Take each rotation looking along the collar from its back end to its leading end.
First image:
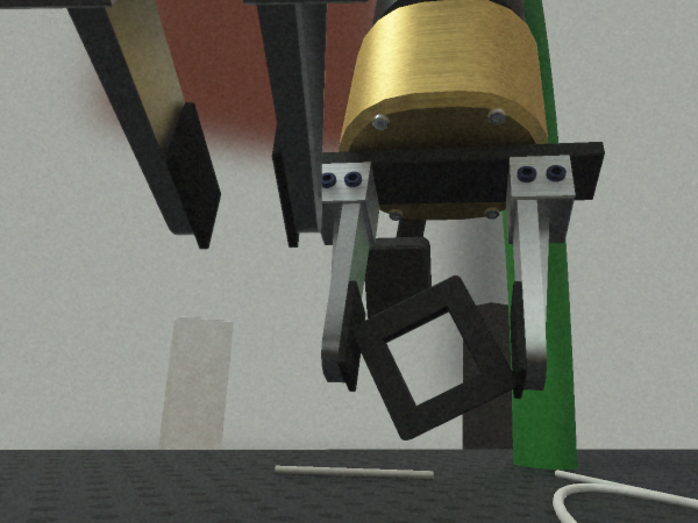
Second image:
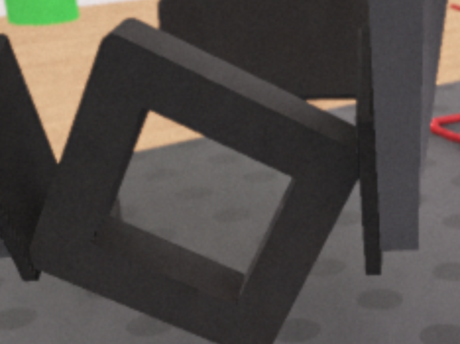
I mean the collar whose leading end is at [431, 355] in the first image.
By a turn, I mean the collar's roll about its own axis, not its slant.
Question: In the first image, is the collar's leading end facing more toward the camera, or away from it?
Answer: toward
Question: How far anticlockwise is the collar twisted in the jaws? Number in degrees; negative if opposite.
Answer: -28
